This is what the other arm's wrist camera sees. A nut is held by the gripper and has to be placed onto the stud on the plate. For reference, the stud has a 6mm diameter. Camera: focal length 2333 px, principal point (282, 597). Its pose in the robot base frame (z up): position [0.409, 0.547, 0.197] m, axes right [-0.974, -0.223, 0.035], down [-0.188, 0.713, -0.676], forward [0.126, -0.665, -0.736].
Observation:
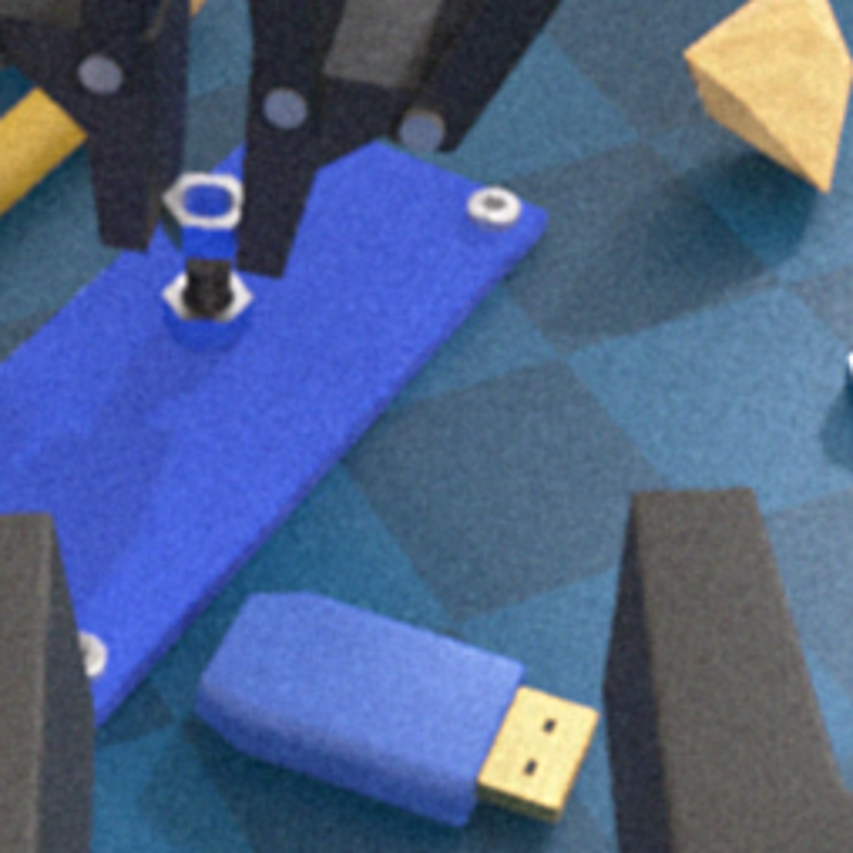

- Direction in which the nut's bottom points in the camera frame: [-0.07, 0.67, 0.74]
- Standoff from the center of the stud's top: 4 mm
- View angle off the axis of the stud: 51 deg
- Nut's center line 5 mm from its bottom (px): (208, 201)

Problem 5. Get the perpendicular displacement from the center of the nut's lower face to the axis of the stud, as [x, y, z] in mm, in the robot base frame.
[-0.3, 0.0, 0.0]
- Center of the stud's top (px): (208, 261)
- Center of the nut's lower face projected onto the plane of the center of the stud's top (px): (205, 260)

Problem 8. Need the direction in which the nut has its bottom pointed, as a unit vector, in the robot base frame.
[0.03, 0.00, -1.00]
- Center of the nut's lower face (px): (206, 234)
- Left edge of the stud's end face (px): (184, 260)

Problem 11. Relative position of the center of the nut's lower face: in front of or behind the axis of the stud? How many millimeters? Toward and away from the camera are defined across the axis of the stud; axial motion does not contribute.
0 mm

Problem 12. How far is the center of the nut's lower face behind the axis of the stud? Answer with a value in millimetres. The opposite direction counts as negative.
0

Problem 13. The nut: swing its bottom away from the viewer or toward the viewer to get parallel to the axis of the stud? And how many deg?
0 deg

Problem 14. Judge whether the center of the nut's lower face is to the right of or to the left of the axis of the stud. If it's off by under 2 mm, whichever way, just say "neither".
neither

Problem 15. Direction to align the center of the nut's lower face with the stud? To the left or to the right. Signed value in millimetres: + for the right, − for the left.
0
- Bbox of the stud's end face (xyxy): [184, 246, 231, 276]
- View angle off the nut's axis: 51 deg
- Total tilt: 2 deg
